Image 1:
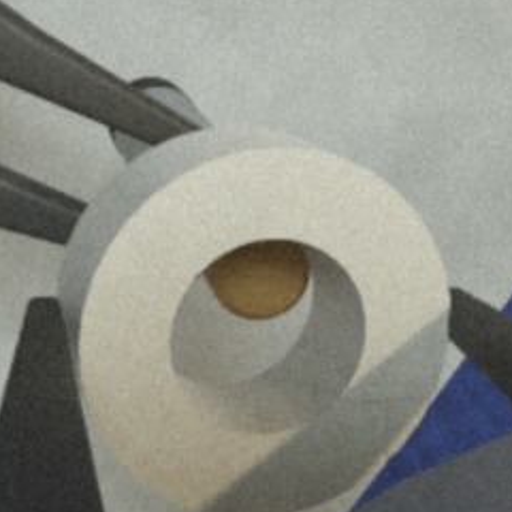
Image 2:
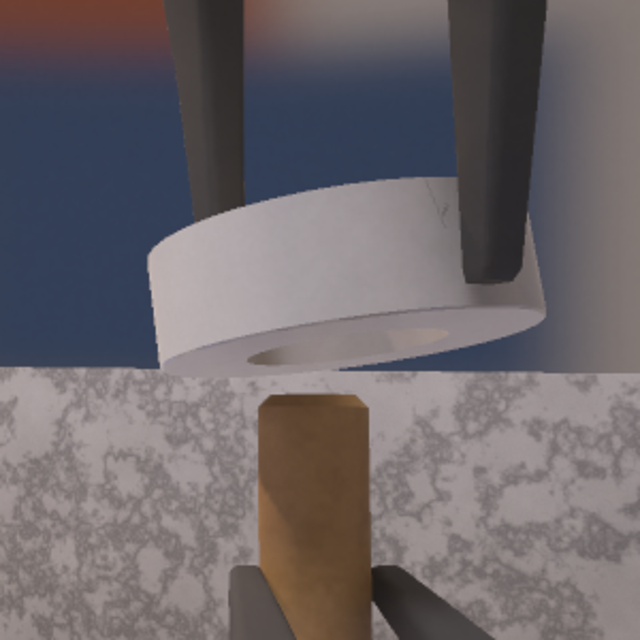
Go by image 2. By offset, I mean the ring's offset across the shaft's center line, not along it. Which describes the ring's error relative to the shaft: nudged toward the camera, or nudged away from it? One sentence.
It's nudged toward the camera.
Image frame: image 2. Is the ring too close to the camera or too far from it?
Too close
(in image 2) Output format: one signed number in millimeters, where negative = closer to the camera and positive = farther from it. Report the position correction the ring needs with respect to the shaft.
5.3
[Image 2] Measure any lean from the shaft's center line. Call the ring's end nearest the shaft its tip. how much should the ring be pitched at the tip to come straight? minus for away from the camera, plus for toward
-3°
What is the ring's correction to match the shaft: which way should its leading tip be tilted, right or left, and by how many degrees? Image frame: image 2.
Left, 7 degrees
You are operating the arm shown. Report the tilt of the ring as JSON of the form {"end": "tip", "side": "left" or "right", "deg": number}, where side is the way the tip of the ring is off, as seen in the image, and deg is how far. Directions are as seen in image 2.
{"end": "tip", "side": "right", "deg": 7}
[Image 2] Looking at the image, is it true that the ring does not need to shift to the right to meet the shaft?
Yes
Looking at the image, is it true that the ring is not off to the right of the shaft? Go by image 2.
No
